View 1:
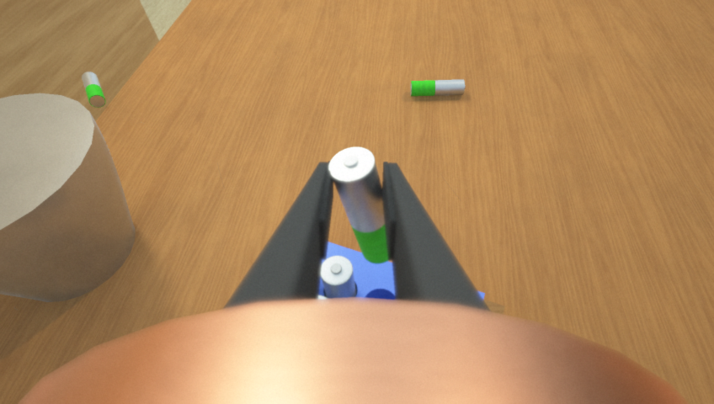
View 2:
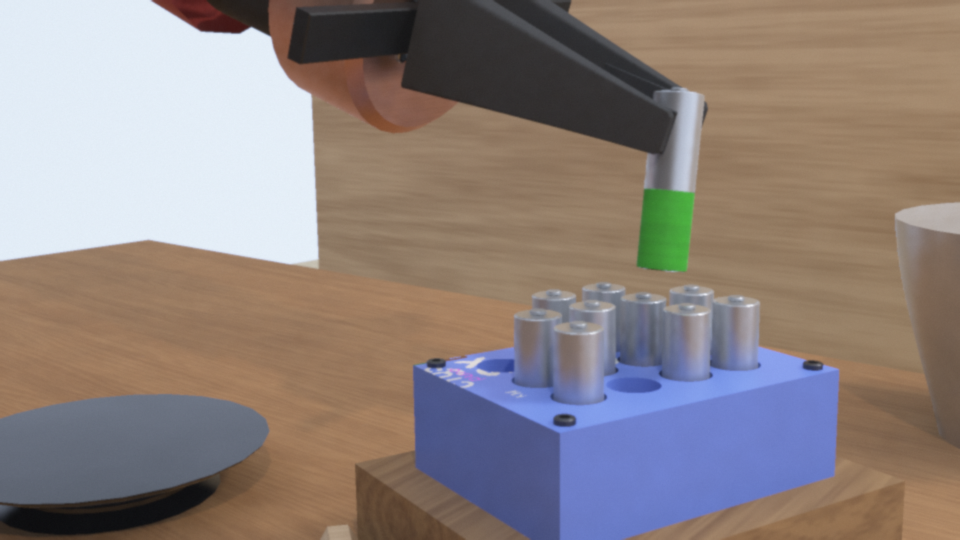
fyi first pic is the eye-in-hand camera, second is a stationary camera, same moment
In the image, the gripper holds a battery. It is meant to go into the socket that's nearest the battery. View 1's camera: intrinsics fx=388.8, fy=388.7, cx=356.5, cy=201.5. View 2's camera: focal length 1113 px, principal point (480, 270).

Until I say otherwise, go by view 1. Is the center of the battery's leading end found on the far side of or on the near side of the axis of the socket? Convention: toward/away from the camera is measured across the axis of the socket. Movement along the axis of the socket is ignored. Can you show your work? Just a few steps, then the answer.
View 1: tip at (379, 248), socket at (380, 304)
View 2: tip at (661, 269), socket at (633, 385)
Let g be the gap along the axis, d the offset away from view 1's camera, and s the offset to the right in view 1
s ≈ 0.0 mm
In view 1 it looks 21.8 mm out along the axis: 0.4 g + 0.92 d = 21.8
In view 2 it looks 32.8 mm out along the axis: 0.96 g - 0.14 d - 0.25 s = 32.8
Solving: g = 35.4 mm, d = 8.3 mm
Answer: Far side
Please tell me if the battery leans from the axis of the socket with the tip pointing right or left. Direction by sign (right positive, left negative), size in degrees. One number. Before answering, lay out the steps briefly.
Tip at (379, 248)
50 mm back along its center line: (351, 162)
If it were straight, that would be at (377, 162)
The difference has a component of 26.5 px left
At about 3.29 px/mm, that's 26.5 / 3.29 = 8.1 mm
Its upper end leans asin(8.1 / 50) = 9° that way, so its tip points right
Answer: +9
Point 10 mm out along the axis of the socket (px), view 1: (380, 295)
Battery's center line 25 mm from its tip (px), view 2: (670, 181)
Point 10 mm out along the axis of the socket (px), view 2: (634, 352)
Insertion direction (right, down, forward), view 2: [0.02, 0.98, 0.18]
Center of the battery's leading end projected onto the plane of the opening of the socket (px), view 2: (659, 389)
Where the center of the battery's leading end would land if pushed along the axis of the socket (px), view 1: (380, 287)
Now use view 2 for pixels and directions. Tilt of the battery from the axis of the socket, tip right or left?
Left
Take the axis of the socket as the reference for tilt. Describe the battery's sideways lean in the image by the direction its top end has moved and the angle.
Right, 5°
